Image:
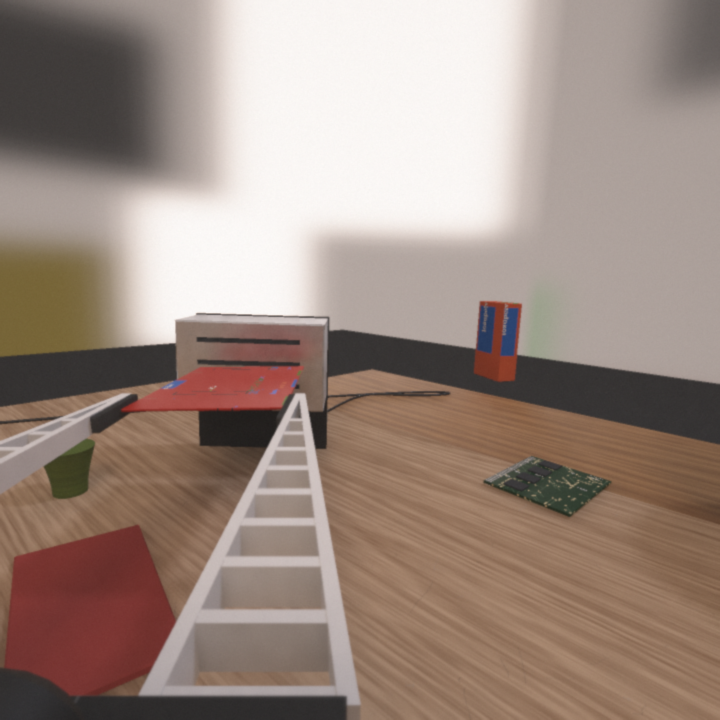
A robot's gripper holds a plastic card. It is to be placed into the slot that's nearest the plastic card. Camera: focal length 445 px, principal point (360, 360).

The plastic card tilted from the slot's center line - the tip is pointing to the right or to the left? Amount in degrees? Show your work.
Tip at (252, 367)
50 mm back along its center line: (229, 387)
If it were straight, that would be at (226, 390)
The difference has a component of 2.9 px to the right
At about 2.42 px/mm, that's 2.9 / 2.42 = 1.2 mm
Its tail end leans asin(1.2 / 50) = 1° that way, so its tip points to the left
=> left, 1°
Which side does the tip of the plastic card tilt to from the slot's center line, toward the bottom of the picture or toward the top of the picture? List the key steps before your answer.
Tip at (252, 367)
50 mm back along its center line: (229, 387)
If it were straight, that would be at (226, 390)
The difference has a component of 3.6 px toward the top of the picture
At about 2.34 px/mm, that's 3.6 / 2.34 = 1.5 mm
Its tail end leans asin(1.5 / 50) = 2° that way, so its tip points toward the bottom of the picture
=> down
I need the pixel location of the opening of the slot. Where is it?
(248, 363)
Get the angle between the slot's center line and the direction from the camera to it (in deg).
17°
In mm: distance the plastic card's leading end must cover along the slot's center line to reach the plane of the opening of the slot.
10.1 mm
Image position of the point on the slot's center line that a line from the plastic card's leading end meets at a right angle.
(244, 367)
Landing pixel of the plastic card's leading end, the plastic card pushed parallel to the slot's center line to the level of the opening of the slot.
(256, 363)
